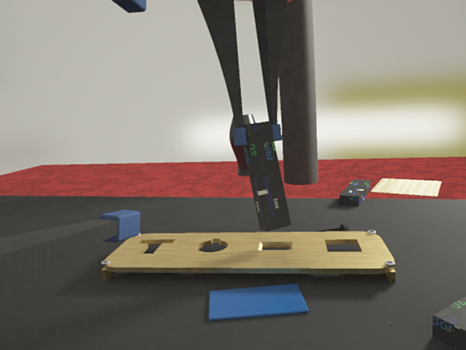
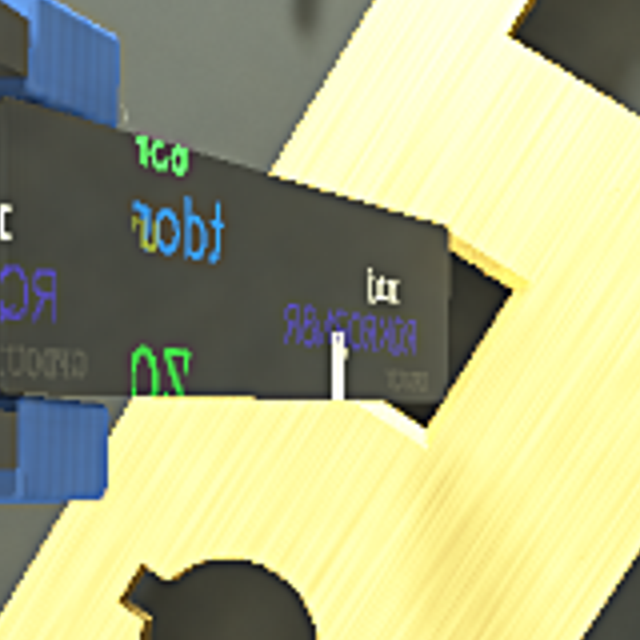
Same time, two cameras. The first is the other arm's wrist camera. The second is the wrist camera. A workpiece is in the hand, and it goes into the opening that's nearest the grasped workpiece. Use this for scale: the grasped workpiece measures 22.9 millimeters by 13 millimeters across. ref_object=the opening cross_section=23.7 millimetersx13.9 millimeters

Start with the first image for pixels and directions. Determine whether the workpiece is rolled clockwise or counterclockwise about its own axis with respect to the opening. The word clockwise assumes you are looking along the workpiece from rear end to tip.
Counterclockwise
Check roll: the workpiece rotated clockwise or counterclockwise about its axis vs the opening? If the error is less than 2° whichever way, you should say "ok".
Counterclockwise
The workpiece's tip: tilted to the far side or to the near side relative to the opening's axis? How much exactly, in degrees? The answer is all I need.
Near side, 10.9°
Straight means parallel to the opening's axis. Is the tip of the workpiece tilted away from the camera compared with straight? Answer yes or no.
no
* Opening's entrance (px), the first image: (275, 245)
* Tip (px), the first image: (275, 228)
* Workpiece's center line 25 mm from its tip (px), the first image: (269, 198)
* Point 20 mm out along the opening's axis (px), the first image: (274, 222)
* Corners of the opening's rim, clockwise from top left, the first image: (262, 242), (290, 242), (290, 248), (261, 249)
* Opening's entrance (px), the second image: (427, 333)
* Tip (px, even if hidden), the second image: (404, 315)
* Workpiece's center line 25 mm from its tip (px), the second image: (316, 302)
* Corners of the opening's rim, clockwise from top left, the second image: (431, 236), (512, 288), (423, 430), (343, 378)
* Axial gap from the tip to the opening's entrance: 15.3 mm
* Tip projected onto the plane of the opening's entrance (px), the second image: (425, 326)
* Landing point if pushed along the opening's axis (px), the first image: (276, 245)
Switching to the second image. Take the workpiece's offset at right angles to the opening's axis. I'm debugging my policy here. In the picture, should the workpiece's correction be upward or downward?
Downward
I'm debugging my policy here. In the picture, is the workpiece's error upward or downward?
Upward
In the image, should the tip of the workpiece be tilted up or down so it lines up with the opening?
down
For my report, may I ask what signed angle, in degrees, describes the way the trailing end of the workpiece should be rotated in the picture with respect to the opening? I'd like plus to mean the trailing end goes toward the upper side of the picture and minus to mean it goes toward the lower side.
+2.3°
